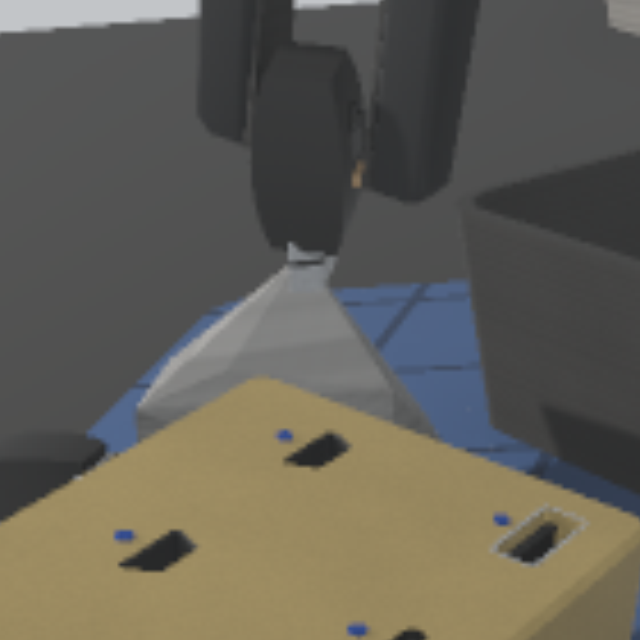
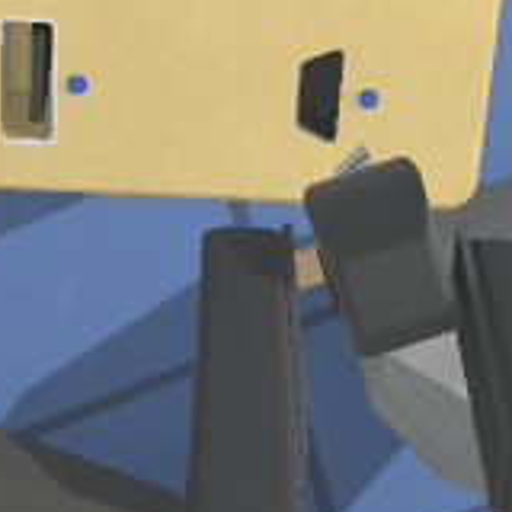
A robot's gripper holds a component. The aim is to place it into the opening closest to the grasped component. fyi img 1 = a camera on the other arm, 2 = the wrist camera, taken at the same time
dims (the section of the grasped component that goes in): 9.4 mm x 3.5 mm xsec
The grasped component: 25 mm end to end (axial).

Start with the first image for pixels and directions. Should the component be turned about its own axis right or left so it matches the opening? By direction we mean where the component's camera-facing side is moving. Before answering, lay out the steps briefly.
Across its leading end, its midline runs from [299, 272] to [329, 276]
Matched to the opening, that would run from [302, 270] to [327, 278]
So it's rolled about 21° right
Final answer: Left

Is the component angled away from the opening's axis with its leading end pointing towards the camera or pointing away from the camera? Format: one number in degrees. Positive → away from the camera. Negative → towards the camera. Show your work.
If it were straight, the component would be seen about 66° from end-on
It's seen about 59° from end-on
Its rear end leans 66 - 59 = 7° towards the camera, so its leading end points away from the camera
Final answer: 7

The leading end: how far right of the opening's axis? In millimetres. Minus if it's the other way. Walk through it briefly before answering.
Leading end at [314, 274], opening at [321, 451]
Gap along the axis ≈ 21.3 mm
Pushed straight in, it lands at [301, 443]
Its miss has a component of 19.8 px left
Scale that way ≈ 8.85 px/mm
Offset = 19.8 / 8.85 = 2.2 mm
Final answer: -2.2

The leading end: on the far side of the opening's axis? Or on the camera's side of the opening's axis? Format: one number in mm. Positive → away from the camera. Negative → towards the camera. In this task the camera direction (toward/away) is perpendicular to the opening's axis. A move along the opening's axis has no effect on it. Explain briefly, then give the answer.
The first image: leading end at [314, 274], opening at [321, 451]
The second image: leading end at [361, 195], opening at [318, 96]
Let g be the gap along the axis, d the offset away from the first image's camera, and s the offset to the right in the first image
s ≈ -2.2 mm
In the first image it looks 19.5 mm out along the axis: 0.88 g + 0.47 d = 19.5
In the second image it looks 9.3 mm out along the axis: 0.41 g + 0.86 d + 0.31 s = 9.3
Solving: g = 21.4 mm, d = 1.4 mm
Final answer: 1.4

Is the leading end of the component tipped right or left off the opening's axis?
Right
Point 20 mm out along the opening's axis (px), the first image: [333, 292]
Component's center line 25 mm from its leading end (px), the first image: [305, 65]
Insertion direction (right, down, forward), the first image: [-0.18, 0.83, 0.53]
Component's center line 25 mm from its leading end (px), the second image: [397, 295]
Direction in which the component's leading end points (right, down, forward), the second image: [-0.08, -0.34, 0.94]
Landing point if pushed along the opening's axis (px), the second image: [345, 98]
